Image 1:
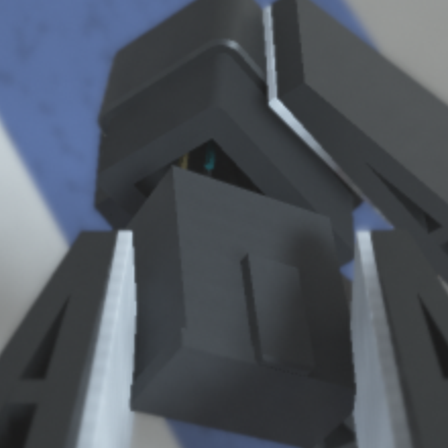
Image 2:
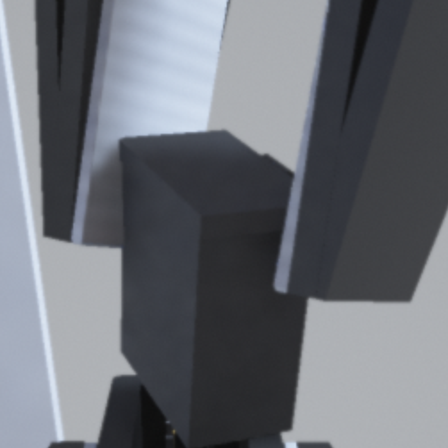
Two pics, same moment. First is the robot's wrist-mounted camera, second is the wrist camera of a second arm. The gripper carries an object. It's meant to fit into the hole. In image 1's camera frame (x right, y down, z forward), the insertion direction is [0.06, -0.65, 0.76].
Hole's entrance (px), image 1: x=228, y=219
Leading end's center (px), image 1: x=227, y=220
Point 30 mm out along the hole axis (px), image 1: x=207, y=431
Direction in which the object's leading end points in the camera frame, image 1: [-0.10, -0.74, 0.66]
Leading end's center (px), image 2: x=201, y=391
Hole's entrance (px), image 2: x=190, y=415
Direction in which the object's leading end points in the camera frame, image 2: [-0.04, 0.83, 0.55]
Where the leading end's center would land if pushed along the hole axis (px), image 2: x=201, y=411
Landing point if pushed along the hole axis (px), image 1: x=229, y=207

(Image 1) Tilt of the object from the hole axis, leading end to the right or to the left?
Left

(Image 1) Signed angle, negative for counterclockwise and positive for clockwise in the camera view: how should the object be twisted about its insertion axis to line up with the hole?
22.1°

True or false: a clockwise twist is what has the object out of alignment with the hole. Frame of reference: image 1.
False

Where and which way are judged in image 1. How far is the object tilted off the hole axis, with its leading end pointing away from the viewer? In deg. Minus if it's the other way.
-7.0

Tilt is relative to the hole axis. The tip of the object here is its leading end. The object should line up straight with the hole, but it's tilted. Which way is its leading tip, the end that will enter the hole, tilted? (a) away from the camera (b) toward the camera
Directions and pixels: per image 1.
b

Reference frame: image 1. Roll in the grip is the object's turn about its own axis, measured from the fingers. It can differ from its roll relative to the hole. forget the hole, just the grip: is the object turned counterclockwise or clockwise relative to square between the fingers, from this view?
clockwise

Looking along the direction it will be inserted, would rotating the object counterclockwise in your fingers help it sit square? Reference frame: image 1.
Yes

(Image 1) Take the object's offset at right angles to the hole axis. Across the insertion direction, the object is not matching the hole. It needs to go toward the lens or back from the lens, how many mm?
Back from the lens, 1.7 mm.
